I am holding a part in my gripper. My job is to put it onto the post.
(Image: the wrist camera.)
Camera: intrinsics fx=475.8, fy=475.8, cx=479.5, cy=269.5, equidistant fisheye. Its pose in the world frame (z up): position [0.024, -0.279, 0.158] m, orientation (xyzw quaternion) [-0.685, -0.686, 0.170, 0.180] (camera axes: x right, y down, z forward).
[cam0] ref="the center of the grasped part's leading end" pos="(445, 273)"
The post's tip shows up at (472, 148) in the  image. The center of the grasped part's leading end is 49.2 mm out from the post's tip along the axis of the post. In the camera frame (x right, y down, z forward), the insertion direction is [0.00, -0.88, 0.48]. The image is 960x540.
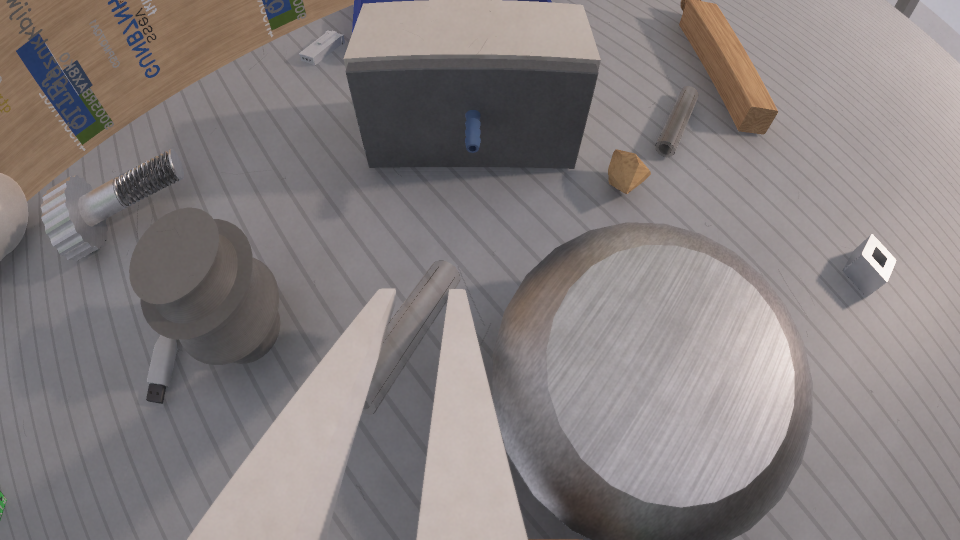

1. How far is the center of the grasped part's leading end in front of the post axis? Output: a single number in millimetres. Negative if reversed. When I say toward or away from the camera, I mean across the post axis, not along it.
-3.3

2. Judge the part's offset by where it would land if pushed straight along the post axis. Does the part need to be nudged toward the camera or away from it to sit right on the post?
Toward it

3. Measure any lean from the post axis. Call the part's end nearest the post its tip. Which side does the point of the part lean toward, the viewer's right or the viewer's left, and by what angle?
The viewer's right, 22°

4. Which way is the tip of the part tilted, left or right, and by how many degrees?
Right, 22 degrees

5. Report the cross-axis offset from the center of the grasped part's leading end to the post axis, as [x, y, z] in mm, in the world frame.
[0.0, 8.0, 3.0]

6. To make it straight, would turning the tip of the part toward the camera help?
Yes

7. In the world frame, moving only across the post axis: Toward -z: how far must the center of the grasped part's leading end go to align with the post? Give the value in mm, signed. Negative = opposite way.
-3.0

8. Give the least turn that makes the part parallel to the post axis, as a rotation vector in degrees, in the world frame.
[0, 21, 22]
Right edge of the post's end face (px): (478, 148)
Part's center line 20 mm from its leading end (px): (416, 315)
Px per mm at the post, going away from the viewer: 1.9
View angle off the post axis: 47°
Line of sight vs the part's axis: 46°
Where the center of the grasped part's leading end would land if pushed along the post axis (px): (450, 154)
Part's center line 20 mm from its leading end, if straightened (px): (443, 334)
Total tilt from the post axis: 31°
